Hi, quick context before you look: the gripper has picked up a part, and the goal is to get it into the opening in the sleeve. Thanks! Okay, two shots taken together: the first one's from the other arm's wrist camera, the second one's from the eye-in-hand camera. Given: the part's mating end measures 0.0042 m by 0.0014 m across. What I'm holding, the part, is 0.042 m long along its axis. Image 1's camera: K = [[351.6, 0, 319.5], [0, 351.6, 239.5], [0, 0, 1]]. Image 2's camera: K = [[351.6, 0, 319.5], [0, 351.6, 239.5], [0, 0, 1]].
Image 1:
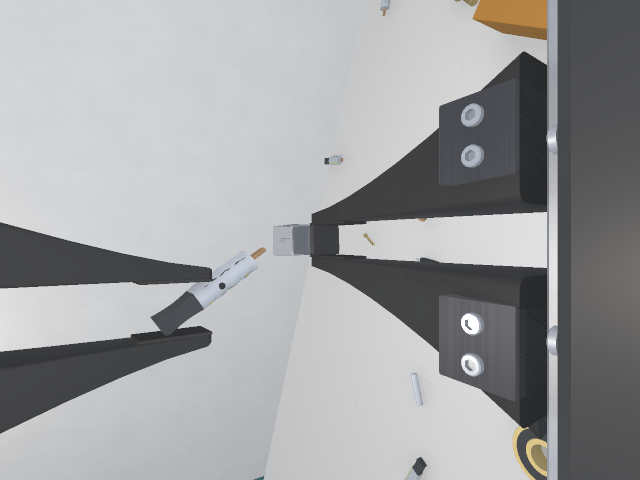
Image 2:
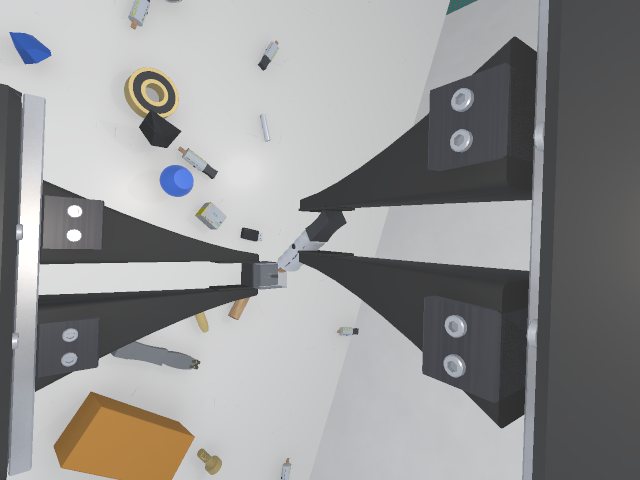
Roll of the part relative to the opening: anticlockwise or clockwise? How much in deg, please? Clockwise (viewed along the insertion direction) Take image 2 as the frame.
Can't tell exactly from this view: probably between 12° clockwise and 18° anticlockwise. I'd look again from closer, or from another side.

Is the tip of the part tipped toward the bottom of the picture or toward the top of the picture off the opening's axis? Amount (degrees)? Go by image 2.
Down, 34°

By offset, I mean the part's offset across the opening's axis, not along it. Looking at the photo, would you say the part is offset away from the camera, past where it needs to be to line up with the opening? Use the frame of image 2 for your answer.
No

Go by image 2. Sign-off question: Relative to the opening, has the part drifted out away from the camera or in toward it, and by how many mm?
In toward the camera, 2 mm

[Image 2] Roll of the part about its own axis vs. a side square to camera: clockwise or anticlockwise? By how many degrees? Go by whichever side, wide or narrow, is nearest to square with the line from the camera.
Hard to tell from this view: probably between 61° clockwise and 30° clockwise. I'd look again from closer, or from another side.

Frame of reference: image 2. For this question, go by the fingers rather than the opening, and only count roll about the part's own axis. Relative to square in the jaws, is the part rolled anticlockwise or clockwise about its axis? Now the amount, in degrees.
Hard to tell from this view: somewhere between 20° clockwise and 11° anticlockwise. I'd look again from closer, or from another side.
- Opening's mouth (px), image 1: (282, 240)
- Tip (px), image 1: (263, 249)
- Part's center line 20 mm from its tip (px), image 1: (218, 282)
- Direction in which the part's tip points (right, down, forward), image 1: [0.69, -0.55, 0.47]
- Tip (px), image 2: (281, 271)
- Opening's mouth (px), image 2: (274, 276)
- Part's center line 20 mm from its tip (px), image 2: (304, 247)
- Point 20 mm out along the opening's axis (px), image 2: (297, 280)
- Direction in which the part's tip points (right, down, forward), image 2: [-0.55, 0.55, 0.64]
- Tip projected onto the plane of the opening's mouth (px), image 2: (272, 269)
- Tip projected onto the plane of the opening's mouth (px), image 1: (283, 248)

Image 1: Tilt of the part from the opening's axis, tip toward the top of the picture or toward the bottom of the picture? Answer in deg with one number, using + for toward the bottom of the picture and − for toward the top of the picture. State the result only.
-34

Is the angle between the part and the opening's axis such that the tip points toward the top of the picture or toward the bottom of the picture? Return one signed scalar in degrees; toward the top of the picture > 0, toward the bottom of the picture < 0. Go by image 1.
+34
